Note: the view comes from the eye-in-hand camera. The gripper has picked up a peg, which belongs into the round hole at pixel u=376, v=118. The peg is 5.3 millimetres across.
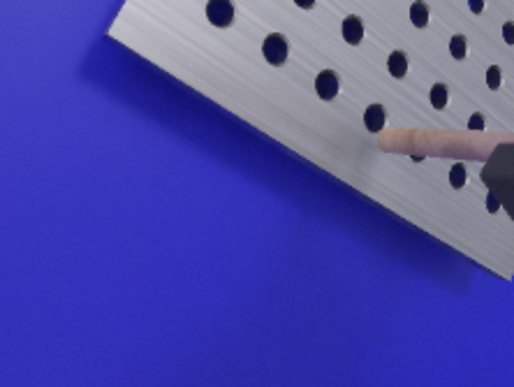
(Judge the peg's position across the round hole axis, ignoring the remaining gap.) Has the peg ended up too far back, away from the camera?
No

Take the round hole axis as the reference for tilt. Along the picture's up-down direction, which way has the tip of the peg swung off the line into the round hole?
Upward

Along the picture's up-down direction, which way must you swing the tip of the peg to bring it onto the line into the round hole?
Downward

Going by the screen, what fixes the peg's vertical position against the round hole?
Bring it higher

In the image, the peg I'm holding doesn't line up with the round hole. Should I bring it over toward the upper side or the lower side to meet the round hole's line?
upper

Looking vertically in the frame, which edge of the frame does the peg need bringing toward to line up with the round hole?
The top edge

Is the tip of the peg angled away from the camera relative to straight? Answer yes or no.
yes

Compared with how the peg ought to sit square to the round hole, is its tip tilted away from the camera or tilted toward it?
Away from the camera

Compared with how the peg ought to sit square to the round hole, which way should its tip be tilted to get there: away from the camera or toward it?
Toward it
